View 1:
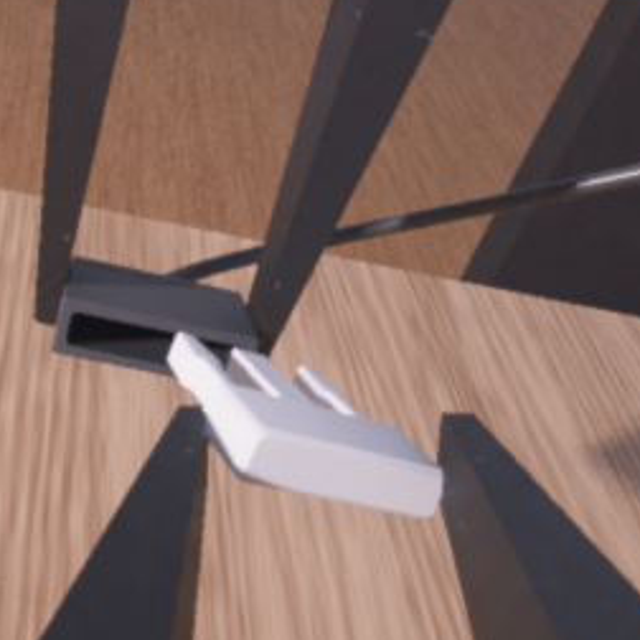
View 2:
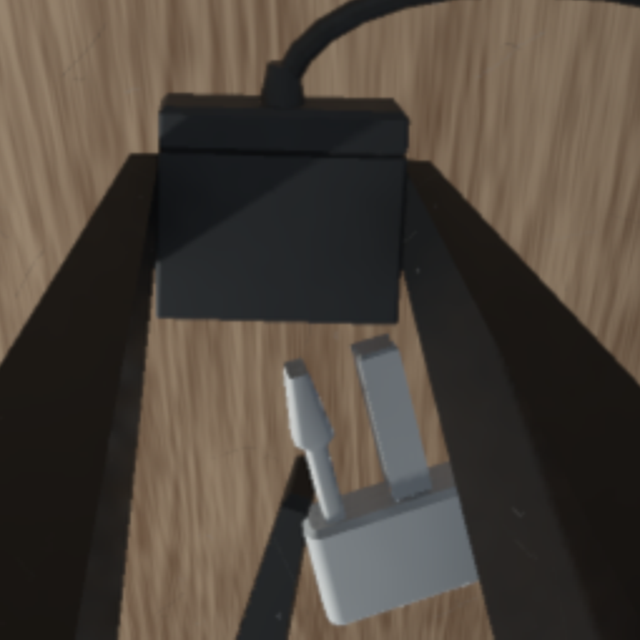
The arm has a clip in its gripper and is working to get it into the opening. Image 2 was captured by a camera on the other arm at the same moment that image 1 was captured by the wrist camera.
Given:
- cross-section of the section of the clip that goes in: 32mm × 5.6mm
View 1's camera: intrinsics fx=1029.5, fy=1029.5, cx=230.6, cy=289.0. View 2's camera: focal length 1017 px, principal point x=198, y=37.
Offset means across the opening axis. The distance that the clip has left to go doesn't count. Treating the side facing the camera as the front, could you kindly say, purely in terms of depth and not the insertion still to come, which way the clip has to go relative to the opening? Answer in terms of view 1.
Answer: Toward the front
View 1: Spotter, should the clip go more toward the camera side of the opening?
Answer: Yes
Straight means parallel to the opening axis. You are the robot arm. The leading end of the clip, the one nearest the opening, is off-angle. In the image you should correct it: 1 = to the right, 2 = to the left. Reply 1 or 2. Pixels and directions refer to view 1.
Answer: 1
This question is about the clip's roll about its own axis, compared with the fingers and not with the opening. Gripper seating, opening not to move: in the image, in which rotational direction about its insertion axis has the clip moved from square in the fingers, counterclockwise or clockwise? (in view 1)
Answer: Clockwise
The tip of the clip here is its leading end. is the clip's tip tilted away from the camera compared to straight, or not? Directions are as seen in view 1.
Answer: no
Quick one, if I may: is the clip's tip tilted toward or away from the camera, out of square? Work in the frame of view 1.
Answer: Toward
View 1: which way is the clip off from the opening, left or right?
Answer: right
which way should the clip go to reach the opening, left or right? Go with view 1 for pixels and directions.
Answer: left
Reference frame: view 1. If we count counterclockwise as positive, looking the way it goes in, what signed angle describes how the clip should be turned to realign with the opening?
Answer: 8°
